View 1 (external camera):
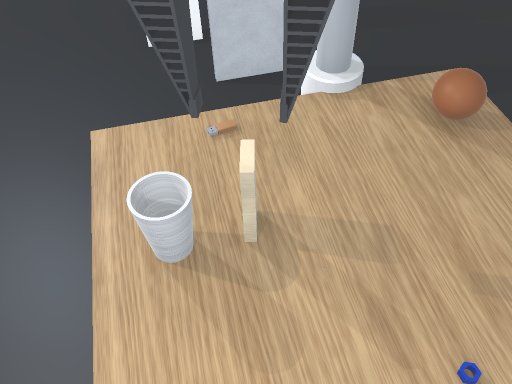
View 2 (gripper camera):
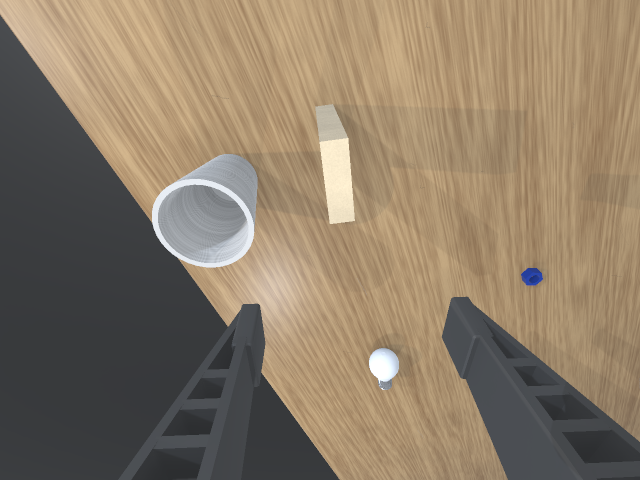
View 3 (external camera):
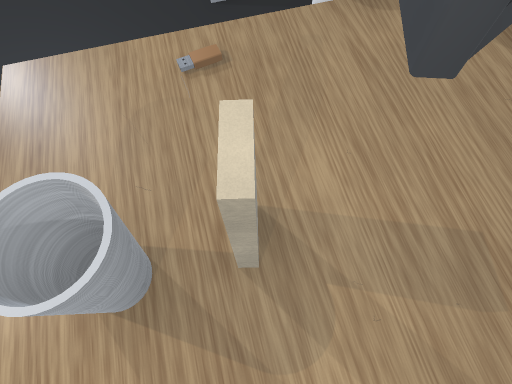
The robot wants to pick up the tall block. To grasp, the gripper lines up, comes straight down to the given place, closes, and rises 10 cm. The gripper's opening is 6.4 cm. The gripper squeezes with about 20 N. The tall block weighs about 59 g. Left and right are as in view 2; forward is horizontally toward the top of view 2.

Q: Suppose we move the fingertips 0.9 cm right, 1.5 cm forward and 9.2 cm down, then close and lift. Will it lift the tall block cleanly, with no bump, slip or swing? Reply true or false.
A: true

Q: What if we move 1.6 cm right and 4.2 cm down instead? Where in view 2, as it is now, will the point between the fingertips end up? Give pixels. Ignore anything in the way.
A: (377, 255)

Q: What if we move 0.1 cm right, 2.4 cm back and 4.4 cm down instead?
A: (342, 293)
